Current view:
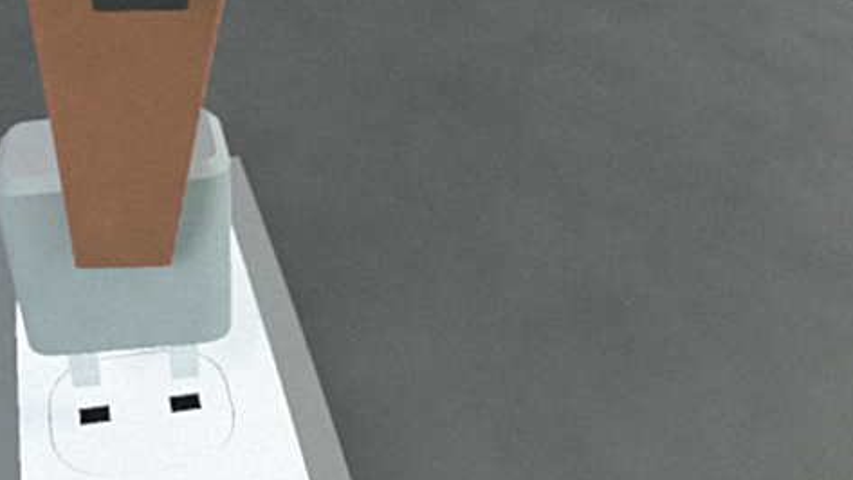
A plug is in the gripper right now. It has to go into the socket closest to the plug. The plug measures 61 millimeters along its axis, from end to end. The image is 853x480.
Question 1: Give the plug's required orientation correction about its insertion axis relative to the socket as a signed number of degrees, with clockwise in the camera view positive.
-4°

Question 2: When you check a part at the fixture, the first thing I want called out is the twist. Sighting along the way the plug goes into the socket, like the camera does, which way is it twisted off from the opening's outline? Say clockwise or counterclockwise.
clockwise

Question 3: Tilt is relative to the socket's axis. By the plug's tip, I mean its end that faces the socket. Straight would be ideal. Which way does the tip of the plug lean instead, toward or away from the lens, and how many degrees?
Toward the lens, 5°

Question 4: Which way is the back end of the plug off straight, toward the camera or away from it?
Away from the camera, by 5°.

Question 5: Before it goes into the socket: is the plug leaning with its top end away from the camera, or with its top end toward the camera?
away

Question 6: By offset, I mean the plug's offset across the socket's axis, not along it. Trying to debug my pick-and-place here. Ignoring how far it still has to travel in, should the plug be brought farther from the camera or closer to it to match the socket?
Farther
